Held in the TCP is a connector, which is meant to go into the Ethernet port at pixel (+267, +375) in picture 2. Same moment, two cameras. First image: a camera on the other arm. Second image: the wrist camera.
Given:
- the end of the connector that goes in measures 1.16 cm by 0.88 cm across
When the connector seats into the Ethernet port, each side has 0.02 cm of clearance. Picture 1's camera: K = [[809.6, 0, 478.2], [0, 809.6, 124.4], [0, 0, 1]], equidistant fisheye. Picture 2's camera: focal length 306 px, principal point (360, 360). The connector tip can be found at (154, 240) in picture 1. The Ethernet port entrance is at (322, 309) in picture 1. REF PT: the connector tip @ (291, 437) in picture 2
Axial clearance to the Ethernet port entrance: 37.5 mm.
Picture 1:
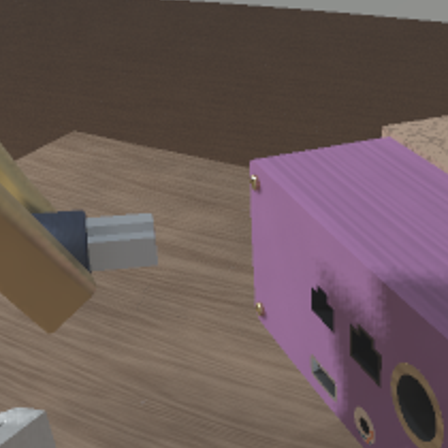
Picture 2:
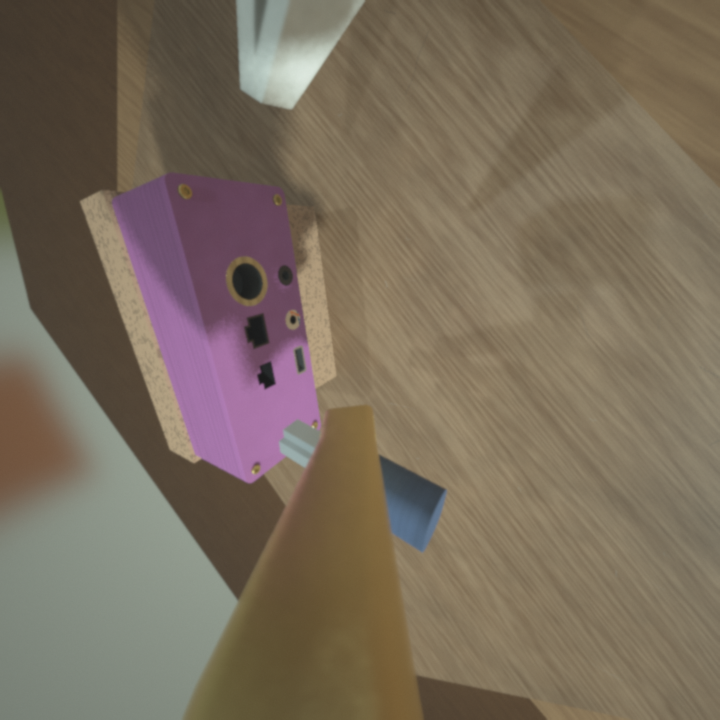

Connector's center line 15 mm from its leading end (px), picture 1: (88, 246)
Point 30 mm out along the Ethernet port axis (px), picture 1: (205, 340)
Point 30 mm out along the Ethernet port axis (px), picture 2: (317, 385)
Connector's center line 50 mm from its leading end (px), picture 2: (427, 516)
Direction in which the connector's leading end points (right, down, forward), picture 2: [-0.83, -0.30, 0.48]
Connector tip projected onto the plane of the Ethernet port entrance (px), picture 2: (226, 413)
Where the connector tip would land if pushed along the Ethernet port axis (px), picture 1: (307, 209)
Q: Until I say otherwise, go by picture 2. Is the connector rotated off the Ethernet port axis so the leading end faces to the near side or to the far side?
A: Near side
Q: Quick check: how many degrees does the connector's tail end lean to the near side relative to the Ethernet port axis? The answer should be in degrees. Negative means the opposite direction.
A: -6
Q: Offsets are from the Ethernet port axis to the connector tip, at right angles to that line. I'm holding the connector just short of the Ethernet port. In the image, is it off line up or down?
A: down
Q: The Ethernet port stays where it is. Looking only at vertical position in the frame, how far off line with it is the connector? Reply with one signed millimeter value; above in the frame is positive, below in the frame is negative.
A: -20.5 mm
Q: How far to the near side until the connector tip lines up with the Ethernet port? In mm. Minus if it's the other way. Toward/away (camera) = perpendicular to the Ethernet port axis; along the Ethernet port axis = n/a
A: -14.0
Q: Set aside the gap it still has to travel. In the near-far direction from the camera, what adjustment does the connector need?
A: Move it farther from the camera.
